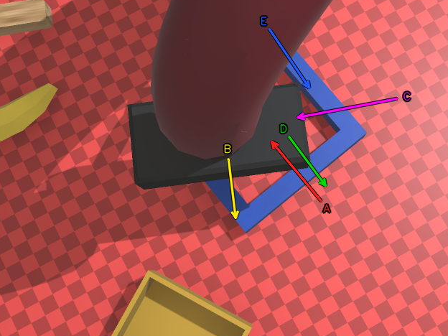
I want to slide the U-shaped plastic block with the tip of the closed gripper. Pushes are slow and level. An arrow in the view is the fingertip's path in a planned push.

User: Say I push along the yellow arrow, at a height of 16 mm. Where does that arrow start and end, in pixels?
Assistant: From [228, 159] to [235, 217]

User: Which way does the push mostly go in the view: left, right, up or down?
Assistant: down

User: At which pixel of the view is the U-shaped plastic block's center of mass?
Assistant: [279, 151]

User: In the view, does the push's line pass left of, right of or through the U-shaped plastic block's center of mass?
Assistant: Left of it

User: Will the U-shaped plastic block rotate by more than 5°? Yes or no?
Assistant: Yes
